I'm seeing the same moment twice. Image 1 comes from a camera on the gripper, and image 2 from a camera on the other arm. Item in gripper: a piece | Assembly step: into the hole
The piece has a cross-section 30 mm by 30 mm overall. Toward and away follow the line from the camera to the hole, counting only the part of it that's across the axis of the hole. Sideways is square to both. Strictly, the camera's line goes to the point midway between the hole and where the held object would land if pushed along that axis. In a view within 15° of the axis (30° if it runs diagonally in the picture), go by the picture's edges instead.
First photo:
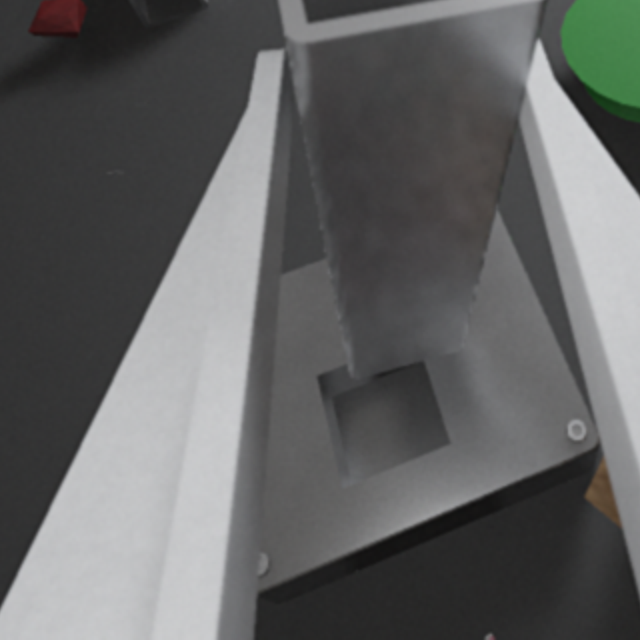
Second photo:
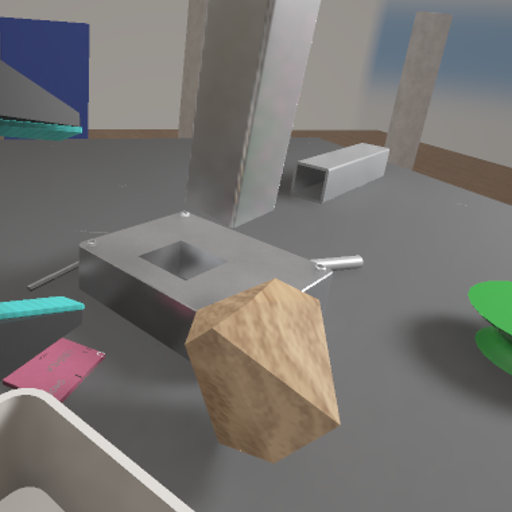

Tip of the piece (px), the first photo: (395, 306)
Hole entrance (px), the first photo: (381, 408)
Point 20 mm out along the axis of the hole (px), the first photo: (368, 385)
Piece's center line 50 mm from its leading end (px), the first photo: (395, 228)
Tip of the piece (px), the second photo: (229, 204)
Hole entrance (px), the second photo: (183, 258)
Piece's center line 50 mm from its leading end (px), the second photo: (247, 96)
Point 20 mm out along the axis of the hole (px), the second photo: (186, 219)
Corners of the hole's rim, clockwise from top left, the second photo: (137, 256), (181, 240), (228, 261), (185, 280)
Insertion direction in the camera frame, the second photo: [-0.07, 0.93, 0.36]
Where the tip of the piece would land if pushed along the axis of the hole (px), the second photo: (222, 260)
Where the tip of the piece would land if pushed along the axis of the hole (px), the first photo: (410, 345)

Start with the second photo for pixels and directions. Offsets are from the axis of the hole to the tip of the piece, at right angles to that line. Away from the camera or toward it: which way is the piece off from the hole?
away

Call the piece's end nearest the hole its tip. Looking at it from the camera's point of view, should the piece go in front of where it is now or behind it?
front

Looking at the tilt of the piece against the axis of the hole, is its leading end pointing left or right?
Left

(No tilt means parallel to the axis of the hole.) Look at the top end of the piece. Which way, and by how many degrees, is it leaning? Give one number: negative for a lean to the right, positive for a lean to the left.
-1.7°

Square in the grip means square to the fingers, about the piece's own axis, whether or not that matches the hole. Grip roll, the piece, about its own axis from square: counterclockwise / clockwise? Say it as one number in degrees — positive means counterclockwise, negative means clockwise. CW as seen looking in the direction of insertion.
9.6

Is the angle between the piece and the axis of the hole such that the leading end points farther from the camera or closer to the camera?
Farther

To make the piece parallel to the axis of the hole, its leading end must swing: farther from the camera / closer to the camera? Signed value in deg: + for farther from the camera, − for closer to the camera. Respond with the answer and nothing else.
-9.5

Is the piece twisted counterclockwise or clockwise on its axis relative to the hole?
Clockwise

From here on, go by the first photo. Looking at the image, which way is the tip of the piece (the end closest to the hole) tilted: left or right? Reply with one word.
left

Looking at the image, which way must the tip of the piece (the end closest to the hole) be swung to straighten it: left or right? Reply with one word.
right

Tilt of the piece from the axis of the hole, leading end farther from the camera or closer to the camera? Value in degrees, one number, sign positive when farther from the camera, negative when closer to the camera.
7.5
